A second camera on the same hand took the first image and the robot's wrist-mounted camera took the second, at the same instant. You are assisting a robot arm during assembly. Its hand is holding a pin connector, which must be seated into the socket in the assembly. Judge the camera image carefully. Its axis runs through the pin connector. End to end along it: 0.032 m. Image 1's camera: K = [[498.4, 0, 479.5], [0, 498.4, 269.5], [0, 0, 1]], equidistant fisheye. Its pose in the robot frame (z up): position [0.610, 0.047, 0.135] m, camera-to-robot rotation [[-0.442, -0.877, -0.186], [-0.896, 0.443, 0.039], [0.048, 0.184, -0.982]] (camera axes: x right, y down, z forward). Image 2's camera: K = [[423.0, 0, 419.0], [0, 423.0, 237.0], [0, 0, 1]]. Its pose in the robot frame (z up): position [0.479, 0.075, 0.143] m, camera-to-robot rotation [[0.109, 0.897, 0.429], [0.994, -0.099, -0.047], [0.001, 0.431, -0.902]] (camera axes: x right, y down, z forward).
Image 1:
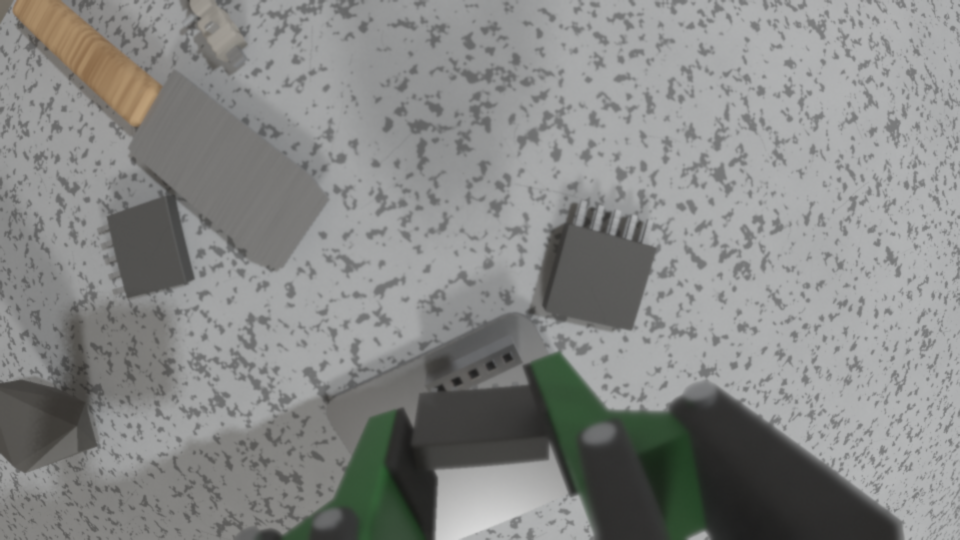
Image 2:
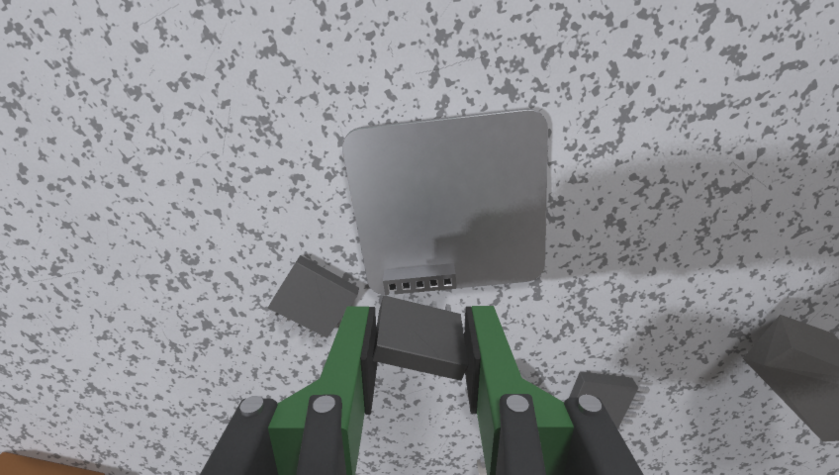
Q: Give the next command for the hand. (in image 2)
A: Roll the pin connector 23° counterclockwise, as seen from its back end. Then slide it straight in.
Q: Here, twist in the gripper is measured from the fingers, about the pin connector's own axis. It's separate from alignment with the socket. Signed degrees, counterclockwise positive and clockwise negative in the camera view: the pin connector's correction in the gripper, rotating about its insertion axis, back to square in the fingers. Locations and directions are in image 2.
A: 17°
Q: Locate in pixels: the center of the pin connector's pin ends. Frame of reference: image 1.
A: (474, 388)
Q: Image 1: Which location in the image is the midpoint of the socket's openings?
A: (473, 374)
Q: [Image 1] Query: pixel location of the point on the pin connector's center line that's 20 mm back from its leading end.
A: (478, 425)
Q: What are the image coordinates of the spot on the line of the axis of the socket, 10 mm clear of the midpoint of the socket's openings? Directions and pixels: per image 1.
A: (475, 389)
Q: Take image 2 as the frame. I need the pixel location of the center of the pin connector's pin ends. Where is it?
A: (419, 299)
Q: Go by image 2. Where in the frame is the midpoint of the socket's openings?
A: (419, 284)
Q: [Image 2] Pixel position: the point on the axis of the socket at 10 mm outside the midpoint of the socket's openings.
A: (419, 300)
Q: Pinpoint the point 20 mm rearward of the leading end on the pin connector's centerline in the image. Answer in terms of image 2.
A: (420, 336)
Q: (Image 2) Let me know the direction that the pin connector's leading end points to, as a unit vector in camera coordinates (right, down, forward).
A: [0.00, -0.43, 0.90]
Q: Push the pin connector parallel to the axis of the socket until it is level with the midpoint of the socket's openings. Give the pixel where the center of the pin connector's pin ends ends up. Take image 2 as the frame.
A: (419, 285)
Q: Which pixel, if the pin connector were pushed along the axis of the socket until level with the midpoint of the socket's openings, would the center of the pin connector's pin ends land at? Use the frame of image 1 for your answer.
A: (473, 374)
